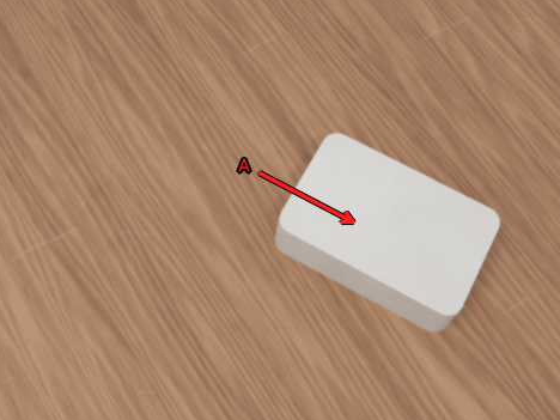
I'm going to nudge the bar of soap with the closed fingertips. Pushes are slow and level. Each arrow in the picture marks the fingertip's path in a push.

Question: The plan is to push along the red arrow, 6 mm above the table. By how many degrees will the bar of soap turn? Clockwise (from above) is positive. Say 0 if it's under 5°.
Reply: 0

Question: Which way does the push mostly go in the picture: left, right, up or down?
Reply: right

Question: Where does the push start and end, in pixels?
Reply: From (259, 173) to (352, 221)
